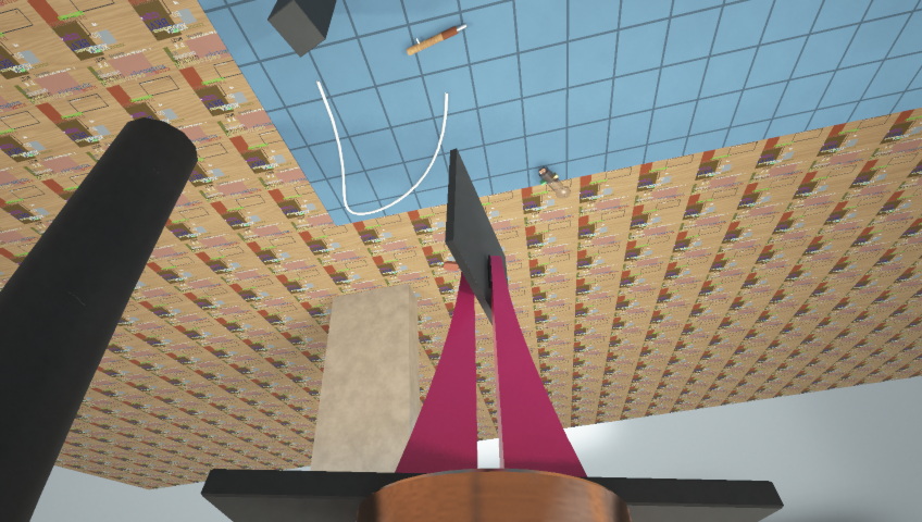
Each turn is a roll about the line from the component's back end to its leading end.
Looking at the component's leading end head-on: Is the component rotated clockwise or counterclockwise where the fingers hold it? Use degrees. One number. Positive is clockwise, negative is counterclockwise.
+23
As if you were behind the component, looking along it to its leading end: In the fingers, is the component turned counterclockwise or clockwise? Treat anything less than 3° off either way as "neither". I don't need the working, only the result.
Counterclockwise
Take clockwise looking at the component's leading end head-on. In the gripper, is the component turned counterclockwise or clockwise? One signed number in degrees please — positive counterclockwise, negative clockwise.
-23
